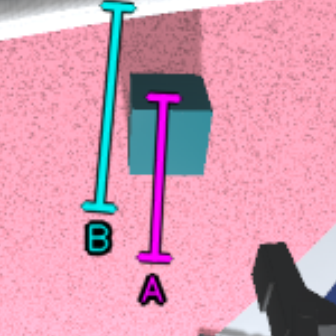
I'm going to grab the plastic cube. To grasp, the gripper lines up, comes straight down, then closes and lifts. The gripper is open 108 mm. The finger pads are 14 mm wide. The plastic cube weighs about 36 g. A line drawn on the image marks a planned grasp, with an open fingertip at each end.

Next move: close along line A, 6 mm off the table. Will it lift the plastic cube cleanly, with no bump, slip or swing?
No
